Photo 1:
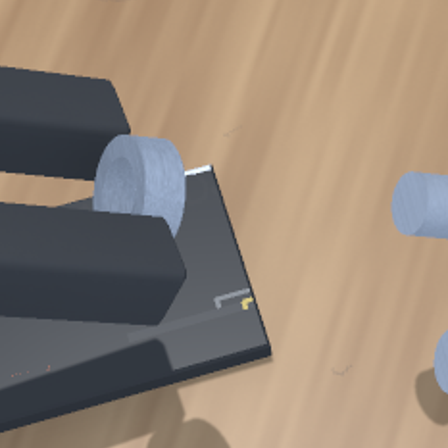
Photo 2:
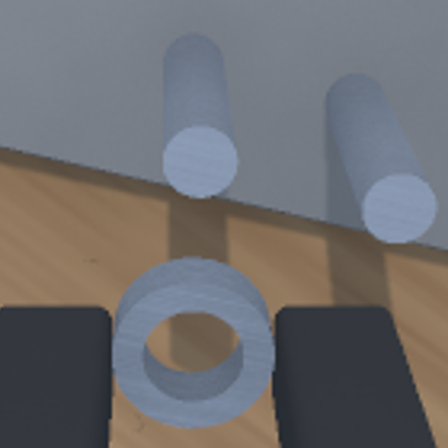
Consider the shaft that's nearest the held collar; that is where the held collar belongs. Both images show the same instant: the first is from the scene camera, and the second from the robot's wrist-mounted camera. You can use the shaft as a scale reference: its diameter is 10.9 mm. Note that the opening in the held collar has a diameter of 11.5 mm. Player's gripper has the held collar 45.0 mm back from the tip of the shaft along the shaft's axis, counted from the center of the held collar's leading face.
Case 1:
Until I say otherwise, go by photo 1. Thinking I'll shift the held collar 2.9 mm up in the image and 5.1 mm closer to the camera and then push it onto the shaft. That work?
Yes. It's already straight, so go ahead.
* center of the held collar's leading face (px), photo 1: [159, 195]
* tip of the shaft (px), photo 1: [409, 203]
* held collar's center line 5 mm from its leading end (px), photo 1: [131, 193]
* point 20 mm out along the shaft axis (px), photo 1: [309, 193]
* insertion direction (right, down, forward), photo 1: [0.85, 0.09, 0.52]
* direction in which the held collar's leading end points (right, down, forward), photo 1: [0.86, 0.08, 0.51]
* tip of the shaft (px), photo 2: [200, 162]
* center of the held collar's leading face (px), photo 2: [192, 329]
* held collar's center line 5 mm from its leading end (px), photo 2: [192, 348]
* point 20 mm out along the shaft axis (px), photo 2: [203, 210]
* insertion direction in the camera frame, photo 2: [0.00, -0.43, 0.90]
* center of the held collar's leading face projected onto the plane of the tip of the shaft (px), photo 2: [187, 198]
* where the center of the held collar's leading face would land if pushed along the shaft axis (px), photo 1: [391, 218]
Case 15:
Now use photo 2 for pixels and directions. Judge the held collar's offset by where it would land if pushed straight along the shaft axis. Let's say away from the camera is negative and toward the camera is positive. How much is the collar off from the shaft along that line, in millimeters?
-5.5 mm
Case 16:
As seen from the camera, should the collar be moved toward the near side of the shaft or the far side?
near
